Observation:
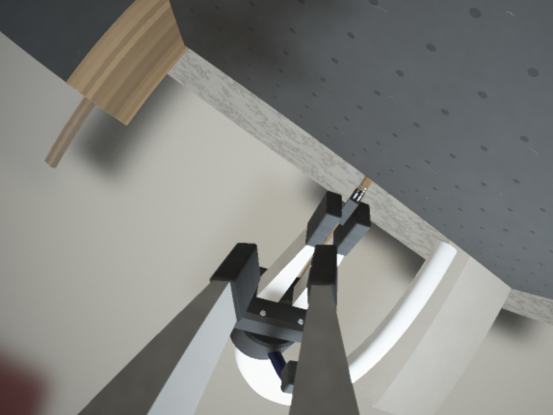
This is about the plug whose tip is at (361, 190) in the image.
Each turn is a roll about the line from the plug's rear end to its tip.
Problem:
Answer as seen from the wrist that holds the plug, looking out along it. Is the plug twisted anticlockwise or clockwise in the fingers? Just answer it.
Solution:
Anticlockwise

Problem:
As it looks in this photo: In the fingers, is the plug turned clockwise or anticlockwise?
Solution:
Clockwise

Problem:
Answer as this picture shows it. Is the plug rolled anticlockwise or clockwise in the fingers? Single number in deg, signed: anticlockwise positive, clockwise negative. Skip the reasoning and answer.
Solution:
-22

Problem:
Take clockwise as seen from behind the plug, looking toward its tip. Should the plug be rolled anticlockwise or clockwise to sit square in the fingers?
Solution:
Clockwise
